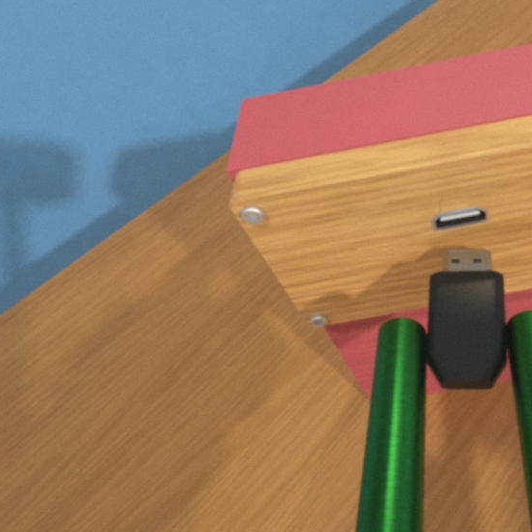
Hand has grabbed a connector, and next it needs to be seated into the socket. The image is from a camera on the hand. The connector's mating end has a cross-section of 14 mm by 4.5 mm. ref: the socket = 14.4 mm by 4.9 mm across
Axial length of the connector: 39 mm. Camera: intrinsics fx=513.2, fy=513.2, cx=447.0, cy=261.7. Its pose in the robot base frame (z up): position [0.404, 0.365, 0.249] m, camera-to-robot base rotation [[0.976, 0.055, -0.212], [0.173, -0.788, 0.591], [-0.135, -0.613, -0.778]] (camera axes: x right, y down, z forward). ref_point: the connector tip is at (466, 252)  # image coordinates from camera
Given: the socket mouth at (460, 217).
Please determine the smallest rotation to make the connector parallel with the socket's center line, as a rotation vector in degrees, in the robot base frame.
[-6, -2, 9]

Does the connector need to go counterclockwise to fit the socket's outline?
Yes

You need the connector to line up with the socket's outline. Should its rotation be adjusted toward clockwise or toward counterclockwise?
It should be adjusted toward counterclockwise.

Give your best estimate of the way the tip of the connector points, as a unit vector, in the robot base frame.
[-0.14, 0.98, 0.11]

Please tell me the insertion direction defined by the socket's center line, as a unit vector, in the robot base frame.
[-0.29, 0.96, 0.00]

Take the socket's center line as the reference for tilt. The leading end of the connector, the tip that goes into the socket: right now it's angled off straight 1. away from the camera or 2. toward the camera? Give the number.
2

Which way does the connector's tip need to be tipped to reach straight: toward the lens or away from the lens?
Away from the lens, by 6°.

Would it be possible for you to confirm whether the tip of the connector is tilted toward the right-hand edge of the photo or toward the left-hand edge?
It is tilted toward the right-hand edge.

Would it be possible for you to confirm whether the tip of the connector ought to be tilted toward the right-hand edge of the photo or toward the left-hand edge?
It ought to be tilted toward the left-hand edge.

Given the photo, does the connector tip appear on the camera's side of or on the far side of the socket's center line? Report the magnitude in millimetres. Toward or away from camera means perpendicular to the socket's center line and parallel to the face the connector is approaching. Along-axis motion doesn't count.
far side, 8.3 mm

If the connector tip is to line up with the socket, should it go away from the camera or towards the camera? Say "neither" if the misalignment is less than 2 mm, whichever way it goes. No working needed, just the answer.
towards

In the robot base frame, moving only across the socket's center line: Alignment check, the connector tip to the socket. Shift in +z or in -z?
+z
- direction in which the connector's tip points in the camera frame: [0.02, -0.85, 0.53]
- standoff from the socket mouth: 6.1 mm
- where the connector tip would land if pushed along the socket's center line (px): (463, 237)
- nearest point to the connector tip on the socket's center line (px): (463, 233)
